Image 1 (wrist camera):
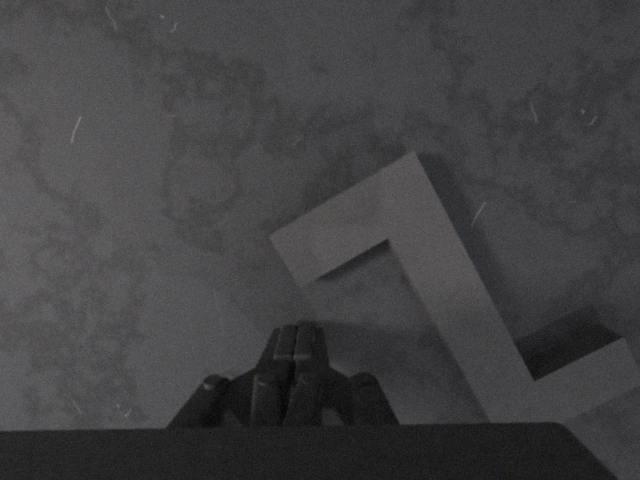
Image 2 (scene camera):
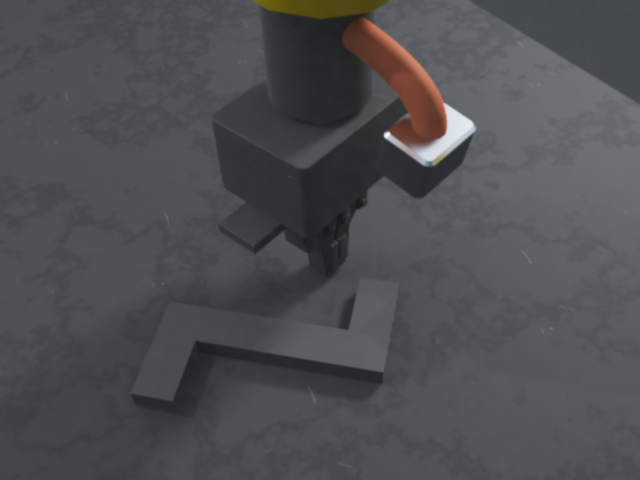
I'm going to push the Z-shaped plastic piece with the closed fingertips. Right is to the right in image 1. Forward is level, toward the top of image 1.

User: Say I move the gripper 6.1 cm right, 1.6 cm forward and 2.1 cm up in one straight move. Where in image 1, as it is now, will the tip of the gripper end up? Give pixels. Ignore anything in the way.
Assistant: [482, 328]

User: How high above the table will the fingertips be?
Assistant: 2.6 cm

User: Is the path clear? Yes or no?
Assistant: Yes
